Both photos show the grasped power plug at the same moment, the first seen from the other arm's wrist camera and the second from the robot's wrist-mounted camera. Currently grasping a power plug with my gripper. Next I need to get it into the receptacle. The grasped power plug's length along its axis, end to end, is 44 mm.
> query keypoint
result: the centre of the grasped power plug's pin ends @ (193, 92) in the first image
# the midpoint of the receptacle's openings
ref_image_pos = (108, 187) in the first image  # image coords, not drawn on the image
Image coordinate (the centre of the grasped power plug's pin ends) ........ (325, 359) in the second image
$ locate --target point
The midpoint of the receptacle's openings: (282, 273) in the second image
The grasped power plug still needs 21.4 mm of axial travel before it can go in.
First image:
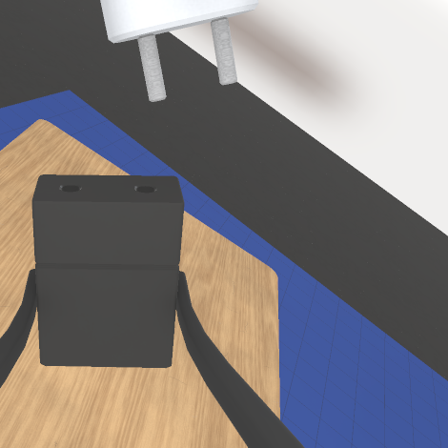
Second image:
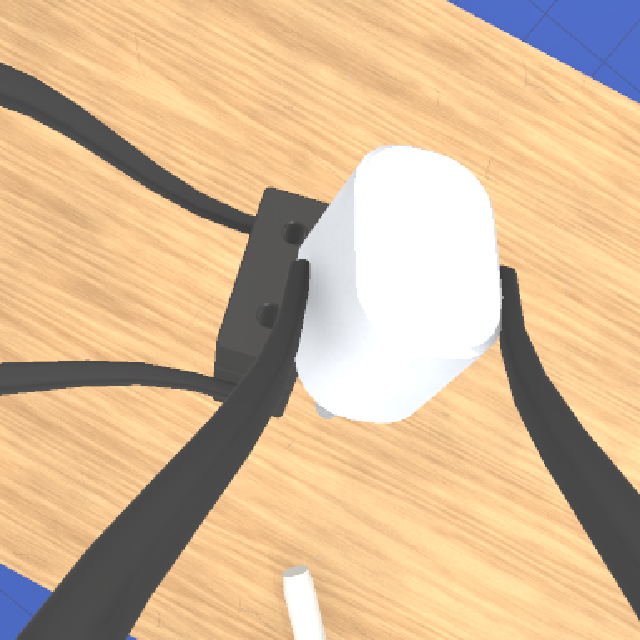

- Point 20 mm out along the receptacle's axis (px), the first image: (109, 110)
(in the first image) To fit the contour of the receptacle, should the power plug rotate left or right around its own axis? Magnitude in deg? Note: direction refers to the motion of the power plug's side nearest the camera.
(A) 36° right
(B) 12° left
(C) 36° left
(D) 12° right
B
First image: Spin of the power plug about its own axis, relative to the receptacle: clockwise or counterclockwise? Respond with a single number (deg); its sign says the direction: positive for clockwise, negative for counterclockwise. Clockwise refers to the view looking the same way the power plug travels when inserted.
-12
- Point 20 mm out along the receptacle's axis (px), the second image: (291, 239)
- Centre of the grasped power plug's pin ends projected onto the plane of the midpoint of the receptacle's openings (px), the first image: (187, 170)
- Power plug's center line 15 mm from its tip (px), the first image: (183, 31)
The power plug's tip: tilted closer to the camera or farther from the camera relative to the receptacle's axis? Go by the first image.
Closer
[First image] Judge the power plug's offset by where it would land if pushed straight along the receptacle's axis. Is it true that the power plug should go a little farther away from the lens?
No
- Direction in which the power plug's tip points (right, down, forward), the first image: [0.22, 0.94, 0.26]
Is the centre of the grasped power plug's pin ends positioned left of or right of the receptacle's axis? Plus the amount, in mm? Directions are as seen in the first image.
20.5 mm right
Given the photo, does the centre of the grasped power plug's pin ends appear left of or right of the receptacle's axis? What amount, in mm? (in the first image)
20.5 mm right
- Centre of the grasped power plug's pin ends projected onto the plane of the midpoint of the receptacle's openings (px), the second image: (313, 386)
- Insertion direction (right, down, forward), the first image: [0.00, 0.88, 0.47]
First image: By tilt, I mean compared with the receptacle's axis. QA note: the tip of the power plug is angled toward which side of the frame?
Right
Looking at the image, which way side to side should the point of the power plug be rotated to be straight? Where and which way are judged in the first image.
Left
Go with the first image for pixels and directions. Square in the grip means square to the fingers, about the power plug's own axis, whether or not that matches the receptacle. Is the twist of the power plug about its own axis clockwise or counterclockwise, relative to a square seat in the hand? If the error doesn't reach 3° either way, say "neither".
Counterclockwise
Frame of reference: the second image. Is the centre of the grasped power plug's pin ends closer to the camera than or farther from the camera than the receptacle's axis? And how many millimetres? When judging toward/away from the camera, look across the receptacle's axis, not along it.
21.0 mm closer
